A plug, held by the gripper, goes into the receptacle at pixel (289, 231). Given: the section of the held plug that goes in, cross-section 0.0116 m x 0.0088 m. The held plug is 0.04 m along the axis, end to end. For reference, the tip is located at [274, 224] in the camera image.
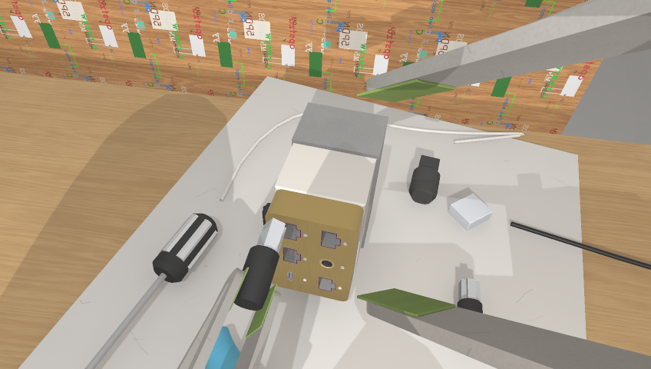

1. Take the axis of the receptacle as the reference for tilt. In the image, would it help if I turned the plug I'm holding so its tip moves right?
Yes

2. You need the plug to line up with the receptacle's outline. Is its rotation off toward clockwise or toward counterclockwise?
It's off toward clockwise.

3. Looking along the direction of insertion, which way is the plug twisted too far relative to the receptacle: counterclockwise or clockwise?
clockwise

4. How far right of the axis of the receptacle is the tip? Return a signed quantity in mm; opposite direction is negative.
-8.1

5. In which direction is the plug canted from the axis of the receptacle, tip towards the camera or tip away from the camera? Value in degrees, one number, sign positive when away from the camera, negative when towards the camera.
-9.3

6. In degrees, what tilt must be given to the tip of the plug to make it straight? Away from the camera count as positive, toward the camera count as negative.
+9.3°

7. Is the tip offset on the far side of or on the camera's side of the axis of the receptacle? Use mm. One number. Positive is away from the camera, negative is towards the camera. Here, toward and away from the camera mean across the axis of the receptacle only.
-9.9

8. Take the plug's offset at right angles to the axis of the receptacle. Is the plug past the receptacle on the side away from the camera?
No
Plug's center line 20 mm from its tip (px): [261, 262]
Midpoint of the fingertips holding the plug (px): [255, 282]
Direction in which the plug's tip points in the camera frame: [0.22, -0.81, 0.55]
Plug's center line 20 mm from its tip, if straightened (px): [260, 258]
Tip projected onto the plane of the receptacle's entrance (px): [278, 214]
